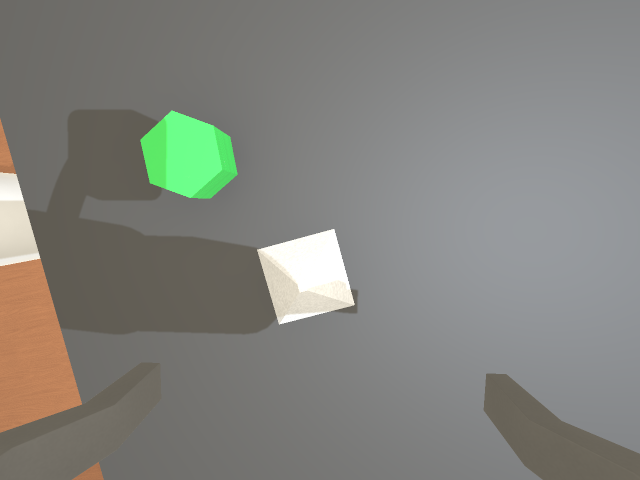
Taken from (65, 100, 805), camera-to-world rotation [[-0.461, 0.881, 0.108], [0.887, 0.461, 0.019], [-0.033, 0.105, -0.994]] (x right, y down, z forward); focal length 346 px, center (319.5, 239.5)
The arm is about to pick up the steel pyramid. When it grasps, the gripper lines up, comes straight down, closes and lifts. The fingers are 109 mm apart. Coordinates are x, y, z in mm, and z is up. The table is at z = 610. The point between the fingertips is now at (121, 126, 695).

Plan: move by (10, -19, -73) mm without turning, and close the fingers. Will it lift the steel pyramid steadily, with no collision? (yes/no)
no
